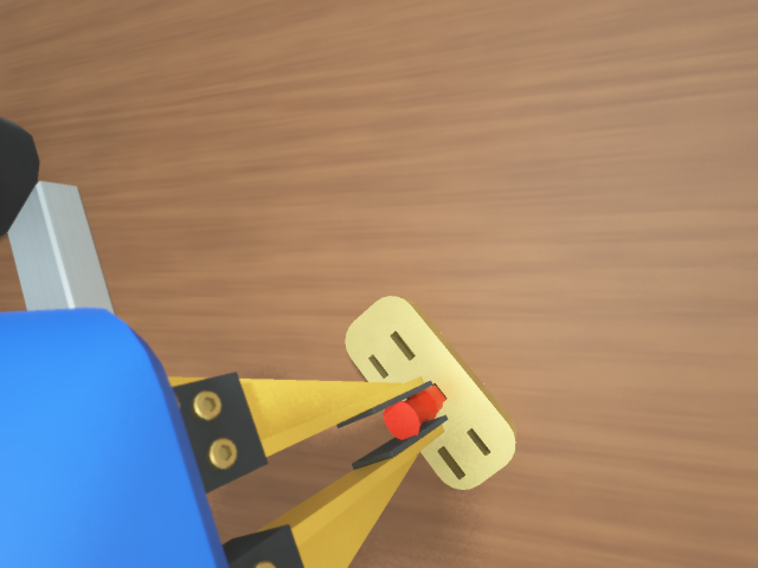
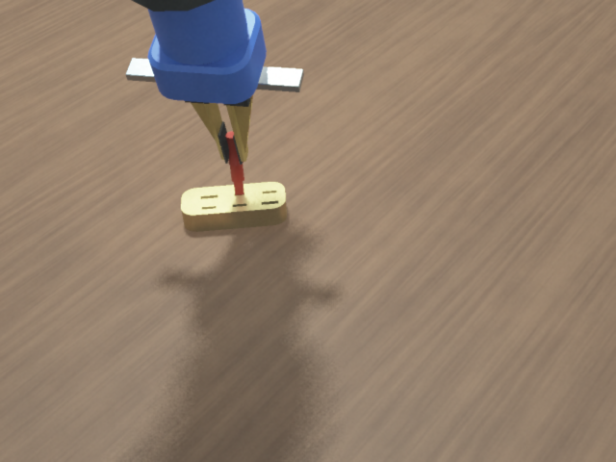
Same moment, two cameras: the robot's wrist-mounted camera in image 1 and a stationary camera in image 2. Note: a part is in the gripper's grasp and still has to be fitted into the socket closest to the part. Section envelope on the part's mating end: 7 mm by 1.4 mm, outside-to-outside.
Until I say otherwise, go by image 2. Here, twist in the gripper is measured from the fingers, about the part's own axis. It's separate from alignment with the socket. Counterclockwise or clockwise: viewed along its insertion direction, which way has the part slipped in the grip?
It has slipped counterclockwise in the grip.
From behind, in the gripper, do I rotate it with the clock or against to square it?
with
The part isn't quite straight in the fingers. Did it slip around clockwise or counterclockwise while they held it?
It slipped around counterclockwise, 15.5 degrees.
